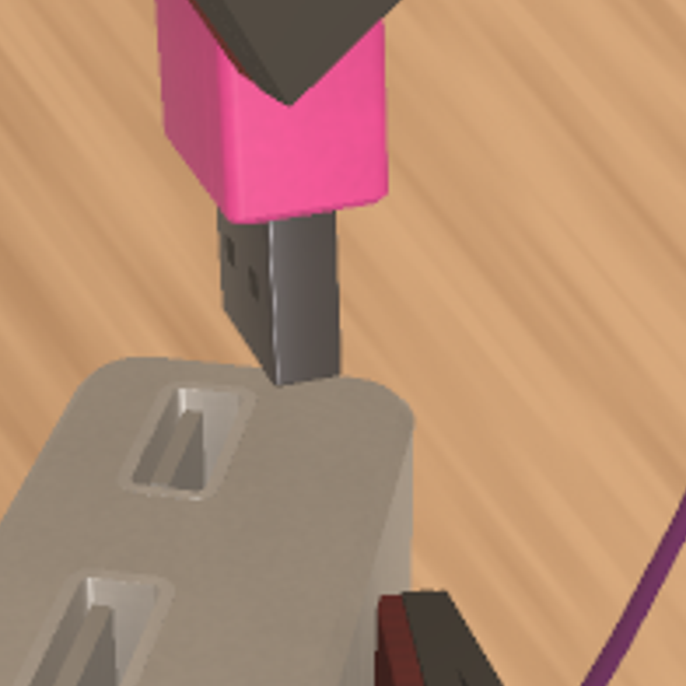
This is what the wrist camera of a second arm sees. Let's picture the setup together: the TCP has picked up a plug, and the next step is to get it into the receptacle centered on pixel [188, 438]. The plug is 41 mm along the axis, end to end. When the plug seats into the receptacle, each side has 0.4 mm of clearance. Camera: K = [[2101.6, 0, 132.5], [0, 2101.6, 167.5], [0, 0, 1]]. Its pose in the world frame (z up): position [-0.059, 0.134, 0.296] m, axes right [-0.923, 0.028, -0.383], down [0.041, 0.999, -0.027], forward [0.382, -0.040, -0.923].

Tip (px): [280, 342]
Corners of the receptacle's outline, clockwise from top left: [175, 387], [245, 395], [203, 492], [128, 483]
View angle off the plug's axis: 63 degrees
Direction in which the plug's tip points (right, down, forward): [0.07, 0.93, 0.37]
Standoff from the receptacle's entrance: 11.7 mm
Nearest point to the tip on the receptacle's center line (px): [183, 291]
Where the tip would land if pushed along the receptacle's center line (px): [282, 494]

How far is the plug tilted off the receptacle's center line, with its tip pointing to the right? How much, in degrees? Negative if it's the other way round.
2

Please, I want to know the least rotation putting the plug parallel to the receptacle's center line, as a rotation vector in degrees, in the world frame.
[-3, -1, -3]

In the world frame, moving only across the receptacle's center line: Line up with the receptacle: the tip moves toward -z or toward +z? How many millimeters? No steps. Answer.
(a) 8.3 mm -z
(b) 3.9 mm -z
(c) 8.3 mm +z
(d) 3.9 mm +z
b

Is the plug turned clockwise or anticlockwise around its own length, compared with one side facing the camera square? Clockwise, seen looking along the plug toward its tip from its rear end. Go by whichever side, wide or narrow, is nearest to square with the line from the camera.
Anticlockwise

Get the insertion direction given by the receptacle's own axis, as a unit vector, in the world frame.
[0.16, 0.89, -0.43]

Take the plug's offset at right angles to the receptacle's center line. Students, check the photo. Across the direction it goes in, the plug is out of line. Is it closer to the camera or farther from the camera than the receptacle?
Closer

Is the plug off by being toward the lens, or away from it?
Toward the lens, 7.2 mm.

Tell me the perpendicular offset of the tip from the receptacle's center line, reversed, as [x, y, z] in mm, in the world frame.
[8.1, -3.3, -3.9]

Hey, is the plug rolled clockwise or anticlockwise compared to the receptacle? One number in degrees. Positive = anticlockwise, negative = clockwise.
29
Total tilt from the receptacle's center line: 4 degrees
